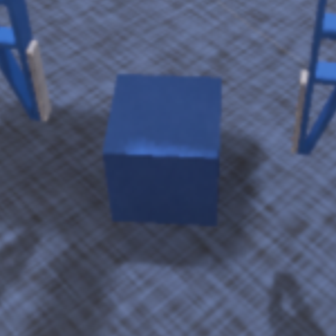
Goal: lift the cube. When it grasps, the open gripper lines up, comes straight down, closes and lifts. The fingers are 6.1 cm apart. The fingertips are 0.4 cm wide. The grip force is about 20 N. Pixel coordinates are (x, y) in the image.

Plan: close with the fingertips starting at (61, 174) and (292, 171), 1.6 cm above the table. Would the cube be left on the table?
No.
